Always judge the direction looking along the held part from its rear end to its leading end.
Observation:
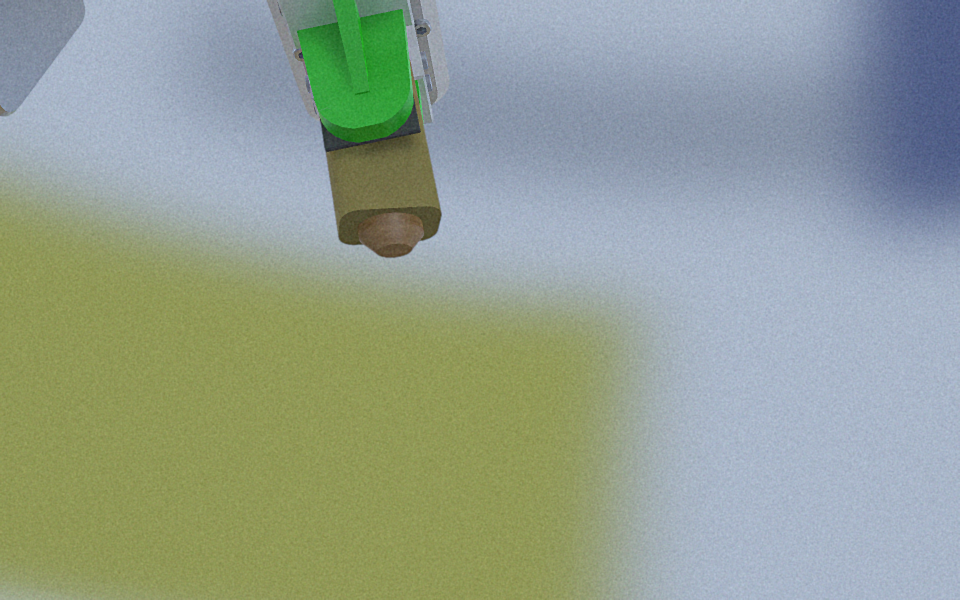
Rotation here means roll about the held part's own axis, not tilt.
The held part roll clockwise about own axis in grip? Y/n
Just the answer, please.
no
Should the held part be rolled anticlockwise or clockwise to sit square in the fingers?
clockwise
